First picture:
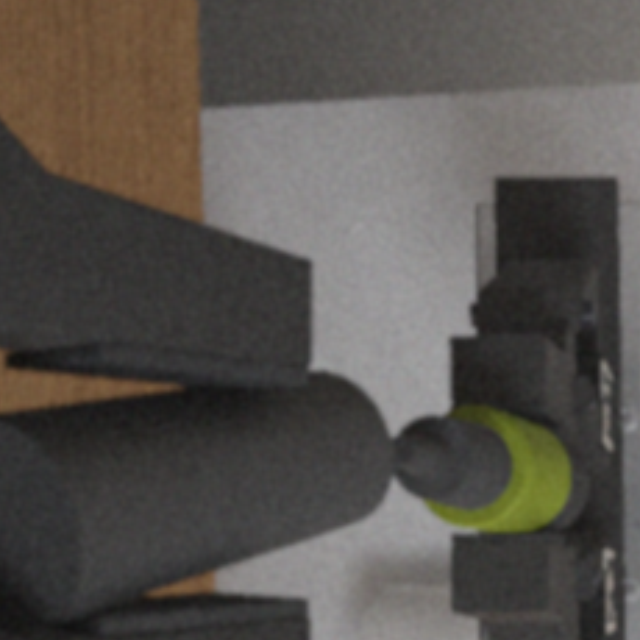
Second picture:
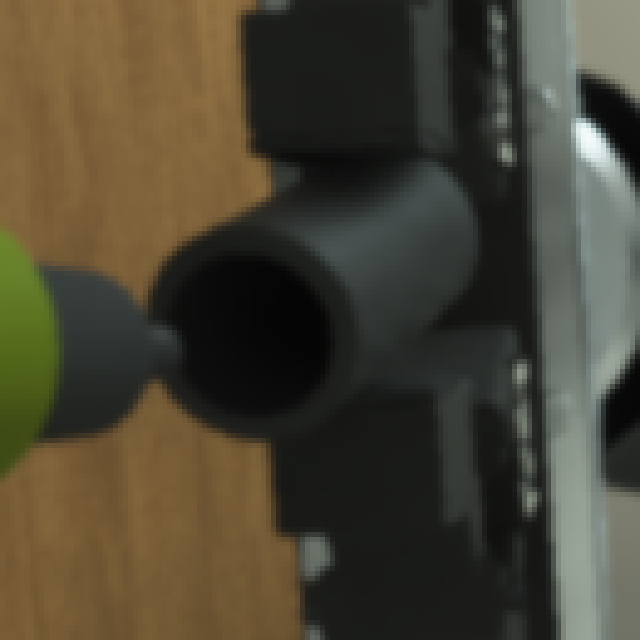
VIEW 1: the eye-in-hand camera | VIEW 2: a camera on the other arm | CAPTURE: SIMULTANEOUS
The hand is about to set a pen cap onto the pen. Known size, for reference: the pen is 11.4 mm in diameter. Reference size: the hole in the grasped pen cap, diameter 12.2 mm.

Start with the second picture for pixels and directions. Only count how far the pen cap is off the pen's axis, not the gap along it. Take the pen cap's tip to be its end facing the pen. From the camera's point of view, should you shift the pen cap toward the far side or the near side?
The near side
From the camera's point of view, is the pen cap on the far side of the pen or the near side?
The far side
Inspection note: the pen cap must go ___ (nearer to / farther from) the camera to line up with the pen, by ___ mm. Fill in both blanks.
Nearer to, 1 mm
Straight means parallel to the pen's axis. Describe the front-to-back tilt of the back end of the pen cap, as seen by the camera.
Leaning away from the camera
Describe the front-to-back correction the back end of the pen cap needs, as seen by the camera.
Leaning toward the camera
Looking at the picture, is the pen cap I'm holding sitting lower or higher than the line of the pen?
higher
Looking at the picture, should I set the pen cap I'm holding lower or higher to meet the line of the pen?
lower
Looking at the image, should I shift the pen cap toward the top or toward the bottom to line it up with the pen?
Shift it toward the bottom of the image.
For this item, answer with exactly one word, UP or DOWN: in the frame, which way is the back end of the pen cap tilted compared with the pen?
UP
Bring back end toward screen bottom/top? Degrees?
Toward screen bottom, 14°
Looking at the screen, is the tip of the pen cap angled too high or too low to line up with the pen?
Too low
